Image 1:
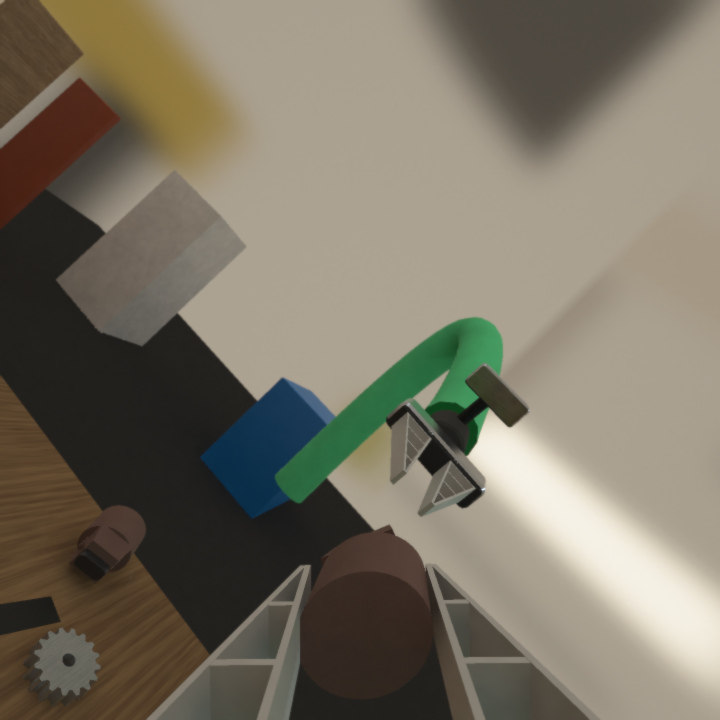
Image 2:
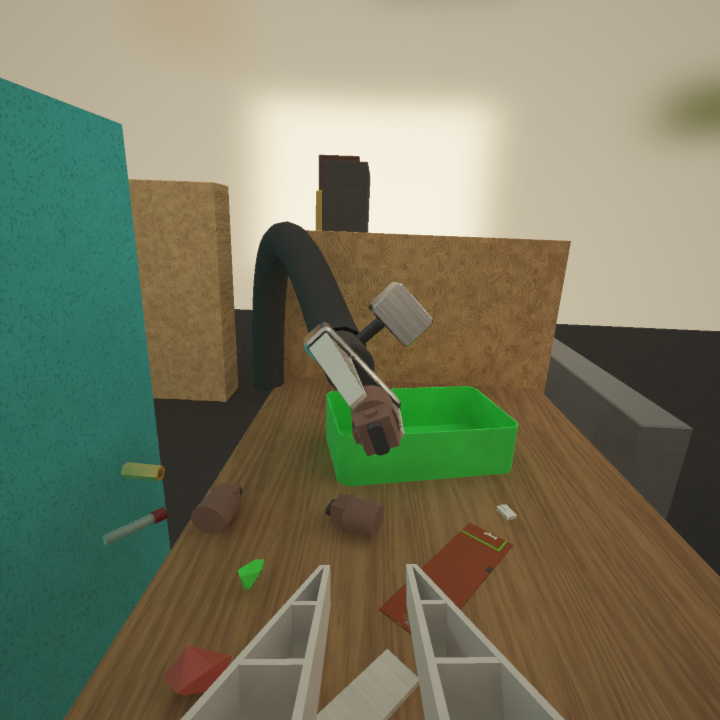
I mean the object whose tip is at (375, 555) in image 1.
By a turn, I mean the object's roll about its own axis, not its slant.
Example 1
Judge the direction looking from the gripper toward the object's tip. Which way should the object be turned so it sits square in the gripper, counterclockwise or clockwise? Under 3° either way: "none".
Clockwise
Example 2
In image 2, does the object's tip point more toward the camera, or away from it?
Toward
